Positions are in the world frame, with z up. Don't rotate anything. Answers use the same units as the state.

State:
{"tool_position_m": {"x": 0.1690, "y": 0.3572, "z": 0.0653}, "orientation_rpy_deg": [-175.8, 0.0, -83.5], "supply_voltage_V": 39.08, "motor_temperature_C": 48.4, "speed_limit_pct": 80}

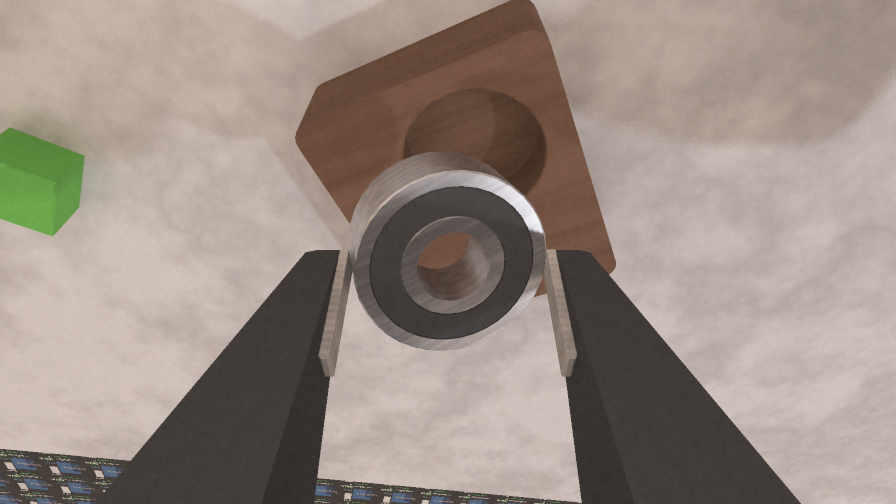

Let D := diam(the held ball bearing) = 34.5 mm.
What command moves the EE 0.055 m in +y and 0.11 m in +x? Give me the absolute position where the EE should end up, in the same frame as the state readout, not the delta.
{"x": 0.2790, "y": 0.4122, "z": 0.0653}

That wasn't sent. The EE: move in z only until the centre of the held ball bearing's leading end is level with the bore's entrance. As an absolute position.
{"x": 0.1690, "y": 0.3572, "z": 0.0325}

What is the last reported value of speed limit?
80%
